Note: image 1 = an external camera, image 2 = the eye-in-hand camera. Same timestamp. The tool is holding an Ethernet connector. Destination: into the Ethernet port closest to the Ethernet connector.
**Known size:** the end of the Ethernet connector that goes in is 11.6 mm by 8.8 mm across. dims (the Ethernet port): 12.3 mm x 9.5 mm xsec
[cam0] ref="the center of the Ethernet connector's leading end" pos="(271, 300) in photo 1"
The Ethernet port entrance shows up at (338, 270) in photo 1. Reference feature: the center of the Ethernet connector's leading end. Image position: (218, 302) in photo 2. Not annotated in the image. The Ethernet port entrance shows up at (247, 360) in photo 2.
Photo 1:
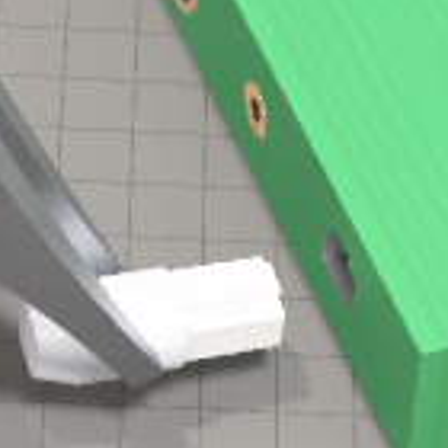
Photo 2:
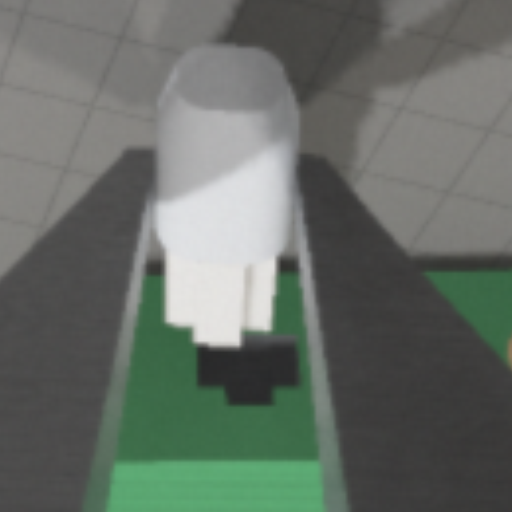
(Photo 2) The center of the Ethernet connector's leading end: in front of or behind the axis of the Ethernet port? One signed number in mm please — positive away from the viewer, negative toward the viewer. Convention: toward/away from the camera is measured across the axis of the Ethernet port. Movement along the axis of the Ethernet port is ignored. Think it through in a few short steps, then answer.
Photo 2: tip at (218, 302), Ethernet port at (247, 360)
Photo 1: tip at (271, 300), Ethernet port at (338, 270)
Let g be the gap along the axis, d the offset away from photo 2's camera, and s the offset to the right in photo 2
s ≈ -3.3 mm
In photo 2 it looks 6.2 mm out along the axis: 0.56 g + 0.83 d + 0.01 s = 6.2
In photo 1 it looks 10.7 mm out along the axis: 0.95 g + 0.23 d + 0.19 s = 10.7
Solving: g = 12.1 mm, d = -0.6 mm
Final answer: -0.6
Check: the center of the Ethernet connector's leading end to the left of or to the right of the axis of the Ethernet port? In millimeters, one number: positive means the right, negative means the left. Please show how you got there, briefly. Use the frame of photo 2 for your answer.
Tip at (218, 302), Ethernet port at (247, 360)
Gap along the axis ≈ 12.0 mm
Pushed straight in, it lands at (220, 365)
Its miss has a component of 27.5 px to the left
Scale that way ≈ 8.33 px/mm
Offset = 27.5 / 8.33 = 3.3 mm
Final answer: -3.3
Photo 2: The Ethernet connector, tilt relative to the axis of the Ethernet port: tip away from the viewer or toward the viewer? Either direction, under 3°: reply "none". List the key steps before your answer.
Tip at (218, 302)
30 mm back along its center line: (227, 126)
If it were straight, that would be at (213, 117)
The difference has a component of 8.6 px toward the viewer
At about 7.23 px/mm, that's 8.6 / 7.23 = 1.2 mm
Its tail end leans asin(1.2 / 30) = 2° that way, so its tip points away from the viewer
Final answer: none
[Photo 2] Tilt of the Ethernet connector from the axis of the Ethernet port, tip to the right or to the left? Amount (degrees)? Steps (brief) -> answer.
Tip at (218, 302)
30 mm back along its center line: (227, 126)
If it were straight, that would be at (213, 117)
The difference has a component of 13.5 px to the right
At about 9.86 px/mm, that's 13.5 / 9.86 = 1.4 mm
Its tail end leans asin(1.4 / 30) = 3° that way, so its tip points to the left
Final answer: left, 3°
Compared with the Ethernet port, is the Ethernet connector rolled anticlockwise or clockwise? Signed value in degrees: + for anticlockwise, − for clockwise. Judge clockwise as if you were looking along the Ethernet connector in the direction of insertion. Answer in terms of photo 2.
-3
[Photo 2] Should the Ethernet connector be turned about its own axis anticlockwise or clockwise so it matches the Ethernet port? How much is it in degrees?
anticlockwise, 3°
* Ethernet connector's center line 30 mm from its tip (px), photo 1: (76, 333)
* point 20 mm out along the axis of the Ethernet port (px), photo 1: (212, 299)
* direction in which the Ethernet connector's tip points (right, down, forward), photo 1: [0.94, -0.12, 0.32]
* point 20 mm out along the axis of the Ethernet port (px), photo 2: (247, 252)
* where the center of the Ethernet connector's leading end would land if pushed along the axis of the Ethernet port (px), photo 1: (347, 283)
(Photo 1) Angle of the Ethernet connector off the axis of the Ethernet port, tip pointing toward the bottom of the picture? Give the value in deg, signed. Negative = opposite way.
+3
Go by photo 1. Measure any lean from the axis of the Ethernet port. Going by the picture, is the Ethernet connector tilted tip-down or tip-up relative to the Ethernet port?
tip-down
